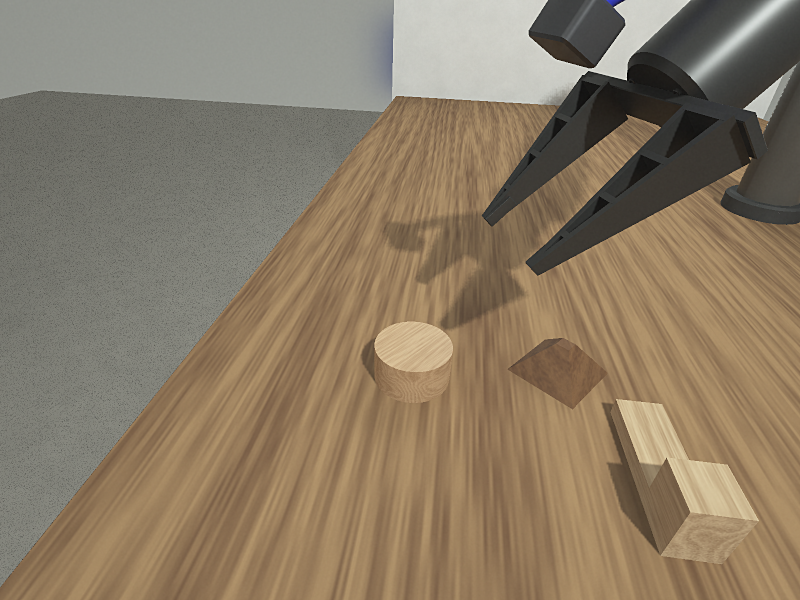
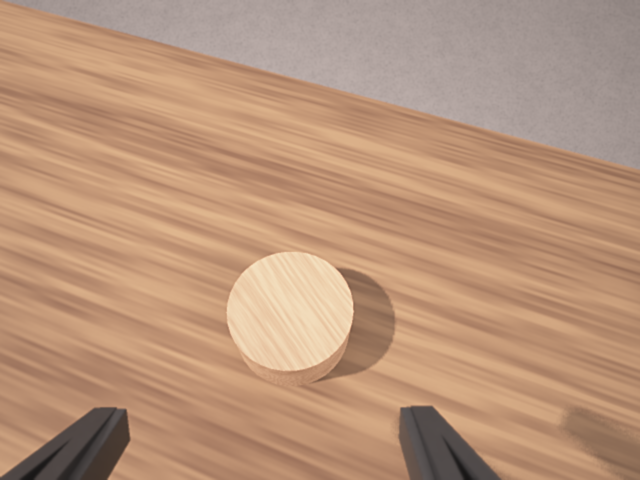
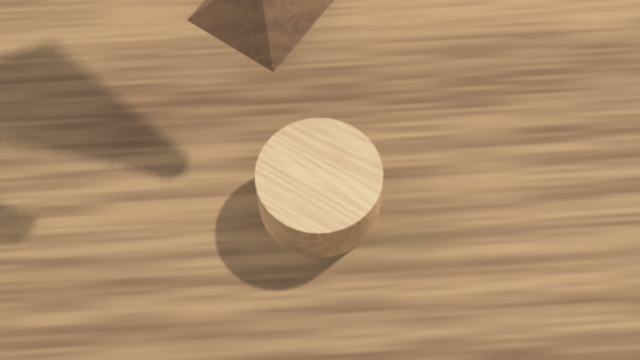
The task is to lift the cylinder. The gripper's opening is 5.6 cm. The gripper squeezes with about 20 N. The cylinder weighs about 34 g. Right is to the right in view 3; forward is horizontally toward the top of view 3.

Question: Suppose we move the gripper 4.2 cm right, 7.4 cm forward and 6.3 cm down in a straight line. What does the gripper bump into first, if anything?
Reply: Nothing
